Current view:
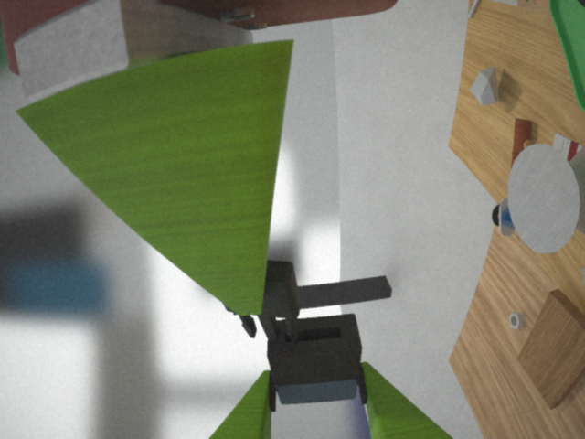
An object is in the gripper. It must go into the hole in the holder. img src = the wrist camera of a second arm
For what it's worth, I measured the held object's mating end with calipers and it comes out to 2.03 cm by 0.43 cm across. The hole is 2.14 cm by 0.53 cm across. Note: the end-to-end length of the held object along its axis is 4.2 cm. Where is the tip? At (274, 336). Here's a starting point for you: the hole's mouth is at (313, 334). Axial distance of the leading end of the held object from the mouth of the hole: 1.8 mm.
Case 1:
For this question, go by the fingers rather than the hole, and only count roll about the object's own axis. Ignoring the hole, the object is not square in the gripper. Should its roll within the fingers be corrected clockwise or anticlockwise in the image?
Anticlockwise
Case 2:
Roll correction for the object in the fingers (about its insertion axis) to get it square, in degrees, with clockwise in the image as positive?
-13°
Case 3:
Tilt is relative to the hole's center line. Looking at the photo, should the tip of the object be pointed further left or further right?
It should be pointed further left.
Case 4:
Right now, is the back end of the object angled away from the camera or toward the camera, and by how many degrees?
Toward the camera, 10 degrees
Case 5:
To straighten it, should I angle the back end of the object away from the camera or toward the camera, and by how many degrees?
Away from the camera, 10 degrees
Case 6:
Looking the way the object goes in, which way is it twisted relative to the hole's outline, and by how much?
Clockwise, 13°
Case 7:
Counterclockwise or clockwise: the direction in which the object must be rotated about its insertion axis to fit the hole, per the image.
counterclockwise
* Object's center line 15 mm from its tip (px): (266, 316)
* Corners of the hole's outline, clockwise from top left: (284, 331), (340, 326), (342, 337), (284, 342)
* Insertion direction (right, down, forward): [0.09, 0.85, 0.52]
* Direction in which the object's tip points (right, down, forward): [0.13, 0.73, 0.67]
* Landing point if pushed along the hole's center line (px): (275, 339)
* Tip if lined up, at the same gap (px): (312, 331)
